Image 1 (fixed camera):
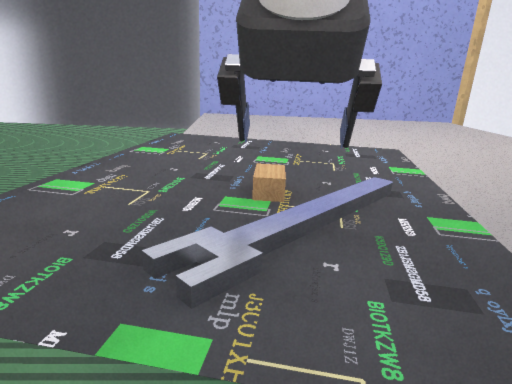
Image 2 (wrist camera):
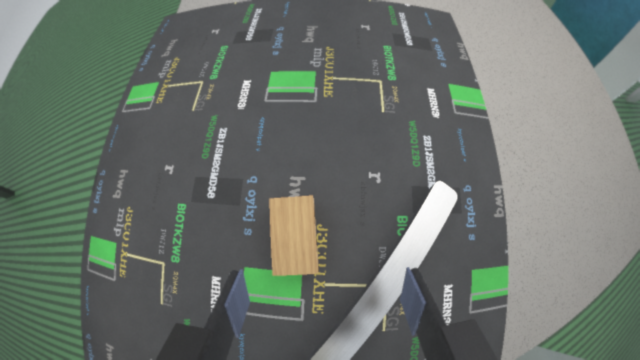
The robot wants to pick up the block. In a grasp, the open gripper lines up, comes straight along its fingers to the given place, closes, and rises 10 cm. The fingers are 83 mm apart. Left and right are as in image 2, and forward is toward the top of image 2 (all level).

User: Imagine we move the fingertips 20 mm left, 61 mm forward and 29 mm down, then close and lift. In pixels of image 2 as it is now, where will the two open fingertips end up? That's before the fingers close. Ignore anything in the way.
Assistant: [236, 190] and [357, 189]

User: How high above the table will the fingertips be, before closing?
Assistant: 37 mm

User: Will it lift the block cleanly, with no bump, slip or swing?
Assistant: No

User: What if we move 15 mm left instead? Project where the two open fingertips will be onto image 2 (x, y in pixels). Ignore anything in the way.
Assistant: [220, 283] and [375, 286]

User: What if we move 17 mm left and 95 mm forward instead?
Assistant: [231, 126] and [363, 122]

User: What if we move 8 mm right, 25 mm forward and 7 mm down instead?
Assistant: [265, 241] and [410, 238]

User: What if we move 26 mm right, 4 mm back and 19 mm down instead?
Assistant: [297, 292] and [432, 284]

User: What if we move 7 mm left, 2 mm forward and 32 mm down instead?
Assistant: [251, 277] and [378, 277]

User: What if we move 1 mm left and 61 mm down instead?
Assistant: [269, 278] and [378, 276]
